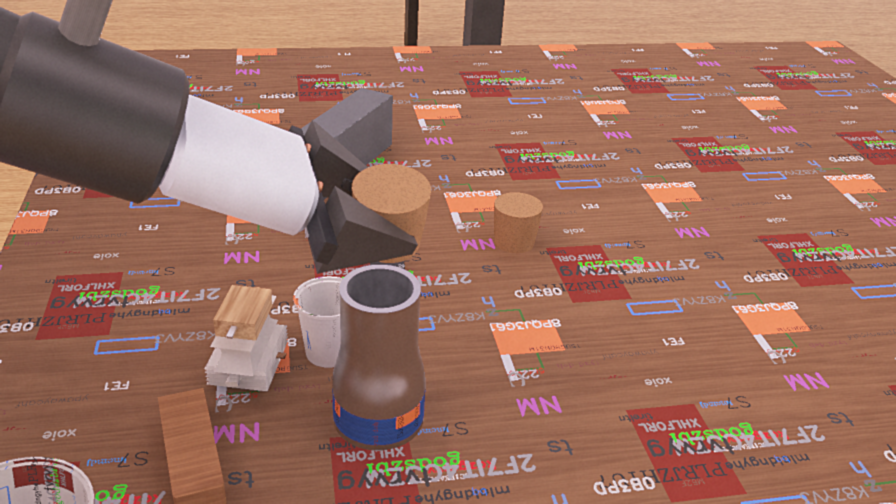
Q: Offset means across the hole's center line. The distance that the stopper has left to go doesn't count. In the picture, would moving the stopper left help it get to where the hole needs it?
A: Yes
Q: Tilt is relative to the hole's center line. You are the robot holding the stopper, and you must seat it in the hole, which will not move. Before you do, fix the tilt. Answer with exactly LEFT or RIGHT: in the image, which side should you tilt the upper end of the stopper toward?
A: LEFT
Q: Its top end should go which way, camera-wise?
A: Away from the camera.
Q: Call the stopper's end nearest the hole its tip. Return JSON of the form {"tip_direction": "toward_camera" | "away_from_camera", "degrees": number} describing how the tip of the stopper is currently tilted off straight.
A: {"tip_direction": "away_from_camera", "degrees": 9}
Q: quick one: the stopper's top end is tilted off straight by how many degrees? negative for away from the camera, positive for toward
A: +9°
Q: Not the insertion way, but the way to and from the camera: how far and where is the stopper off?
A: 7.4 mm too close to the camera
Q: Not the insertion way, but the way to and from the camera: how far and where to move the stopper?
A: 7.4 mm farther from the camera
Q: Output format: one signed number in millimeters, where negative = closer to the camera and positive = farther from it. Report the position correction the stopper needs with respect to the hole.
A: 7.4
